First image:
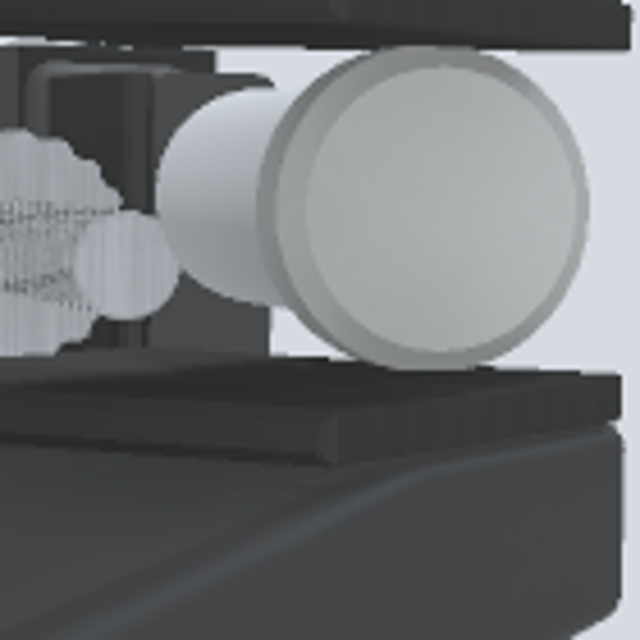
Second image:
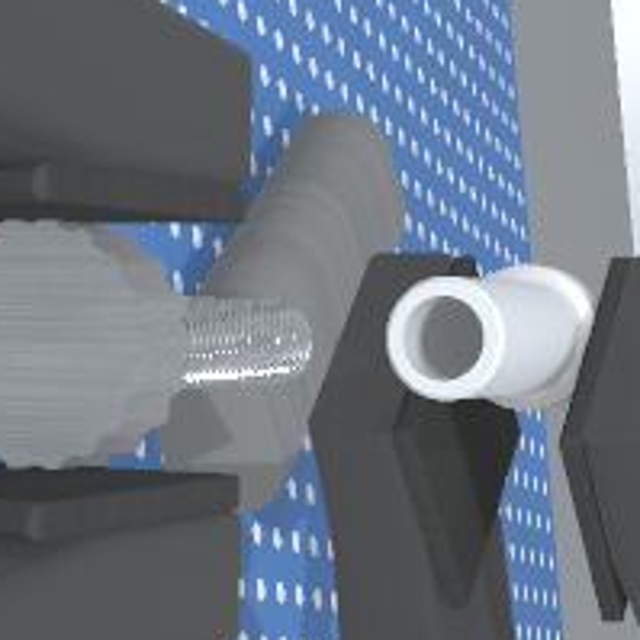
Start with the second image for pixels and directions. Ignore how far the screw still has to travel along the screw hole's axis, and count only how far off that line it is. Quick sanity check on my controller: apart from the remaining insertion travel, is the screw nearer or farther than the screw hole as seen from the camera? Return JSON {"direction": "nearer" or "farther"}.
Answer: {"direction": "farther"}

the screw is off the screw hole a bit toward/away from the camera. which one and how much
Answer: away, 4.3 mm

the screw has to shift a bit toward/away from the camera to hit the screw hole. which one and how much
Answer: toward, 4.3 mm
